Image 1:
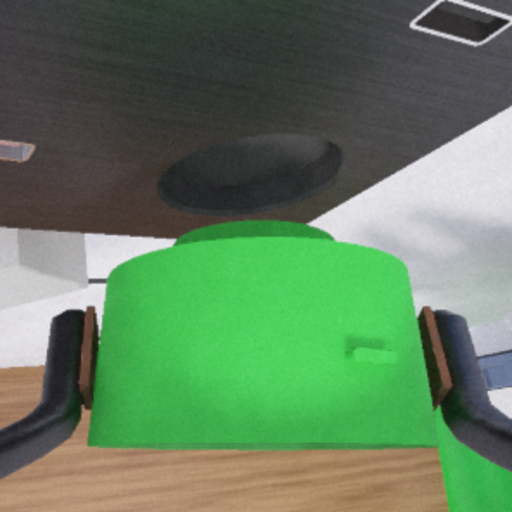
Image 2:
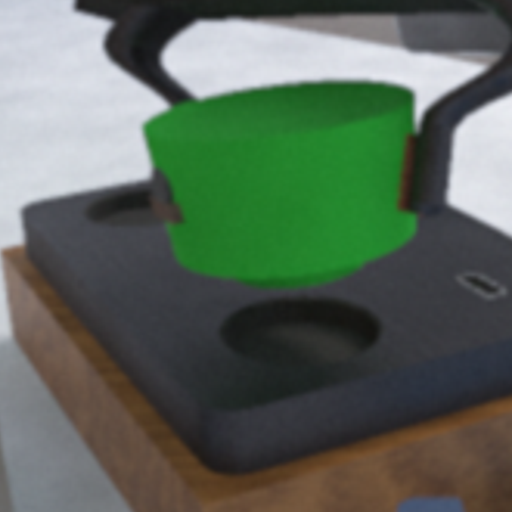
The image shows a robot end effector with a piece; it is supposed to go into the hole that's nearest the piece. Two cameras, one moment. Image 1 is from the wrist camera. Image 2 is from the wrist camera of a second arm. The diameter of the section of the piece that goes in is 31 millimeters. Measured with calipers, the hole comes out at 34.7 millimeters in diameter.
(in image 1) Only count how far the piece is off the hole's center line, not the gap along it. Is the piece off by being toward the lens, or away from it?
Toward the lens, 2.5 mm.
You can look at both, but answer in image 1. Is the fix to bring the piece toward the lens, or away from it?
Away from the lens, 2.5 mm.
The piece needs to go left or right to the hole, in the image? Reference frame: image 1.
Right
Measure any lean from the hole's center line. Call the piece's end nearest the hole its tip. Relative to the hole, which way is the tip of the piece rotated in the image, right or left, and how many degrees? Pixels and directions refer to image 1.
Right, 6 degrees
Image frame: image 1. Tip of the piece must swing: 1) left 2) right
1
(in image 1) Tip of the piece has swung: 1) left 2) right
2
